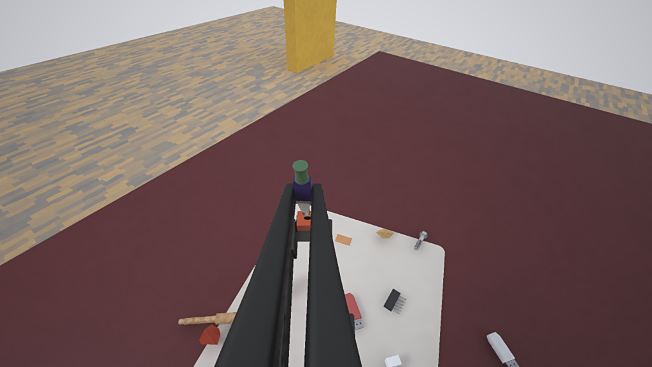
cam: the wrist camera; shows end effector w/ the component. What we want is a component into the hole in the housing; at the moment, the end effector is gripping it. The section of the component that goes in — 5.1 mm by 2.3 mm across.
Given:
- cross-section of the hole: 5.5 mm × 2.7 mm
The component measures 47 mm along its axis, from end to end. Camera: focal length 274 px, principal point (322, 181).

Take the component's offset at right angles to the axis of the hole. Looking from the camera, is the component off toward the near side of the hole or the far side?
Near side
